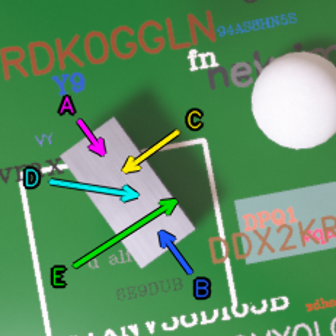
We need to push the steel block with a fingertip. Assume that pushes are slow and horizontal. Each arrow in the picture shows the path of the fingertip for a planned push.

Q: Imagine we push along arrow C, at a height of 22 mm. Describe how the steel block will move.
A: It slides, and turns counterclockwise by about 25° (seen from above).
